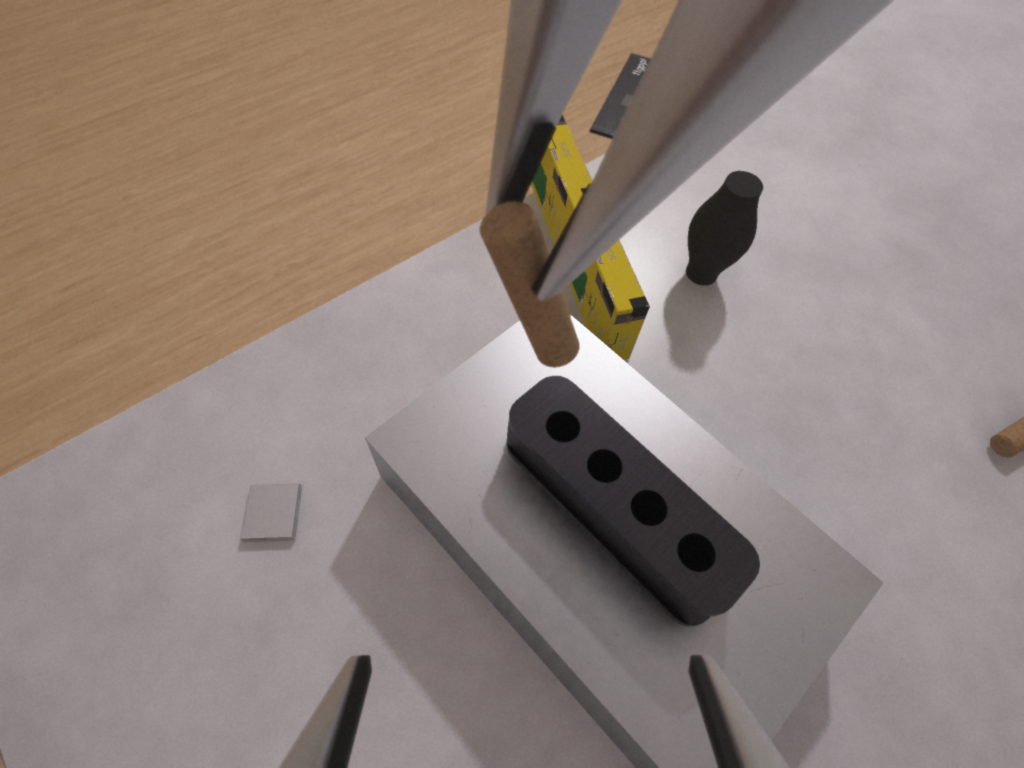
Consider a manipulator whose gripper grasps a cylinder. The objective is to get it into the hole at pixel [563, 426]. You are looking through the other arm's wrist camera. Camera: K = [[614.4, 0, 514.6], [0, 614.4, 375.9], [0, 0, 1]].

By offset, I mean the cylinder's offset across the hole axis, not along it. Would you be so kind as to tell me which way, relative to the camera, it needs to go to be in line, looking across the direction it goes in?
Away from the camera

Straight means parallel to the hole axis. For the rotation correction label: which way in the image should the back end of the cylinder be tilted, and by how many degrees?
Right, 19°

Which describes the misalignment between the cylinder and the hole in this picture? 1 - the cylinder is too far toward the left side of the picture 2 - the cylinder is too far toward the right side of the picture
1
